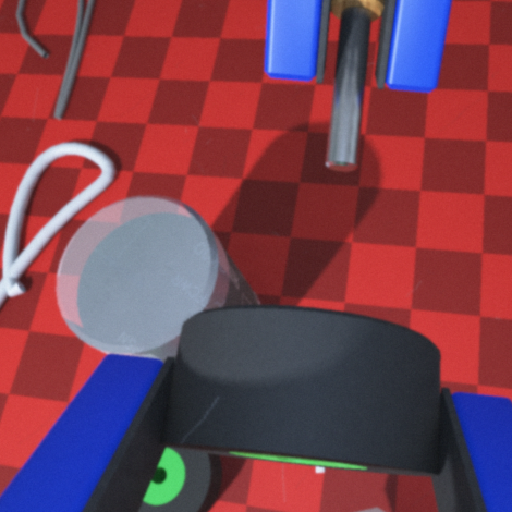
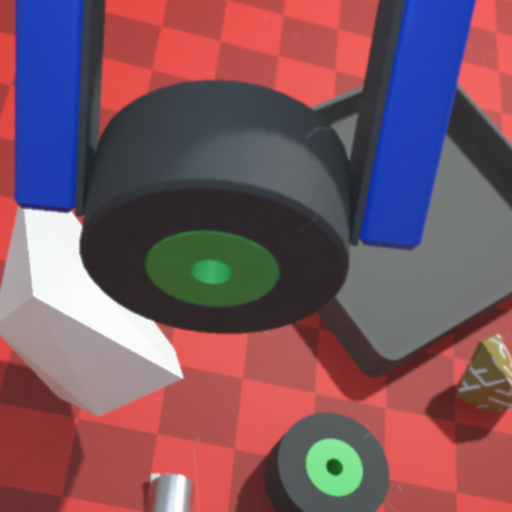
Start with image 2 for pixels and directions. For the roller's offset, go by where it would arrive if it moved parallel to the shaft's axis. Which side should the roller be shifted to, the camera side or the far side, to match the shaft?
The far side, 11.0 mm.
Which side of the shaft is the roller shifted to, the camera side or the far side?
The camera side, 11.0 mm.
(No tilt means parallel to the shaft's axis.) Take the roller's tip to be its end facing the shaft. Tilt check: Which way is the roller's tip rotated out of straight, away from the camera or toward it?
The tip is rotated 16.5° away from the camera.
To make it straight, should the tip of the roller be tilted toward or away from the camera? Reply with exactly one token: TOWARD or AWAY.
TOWARD
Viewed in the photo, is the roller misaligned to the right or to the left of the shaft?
Right
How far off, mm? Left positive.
-2.6 mm
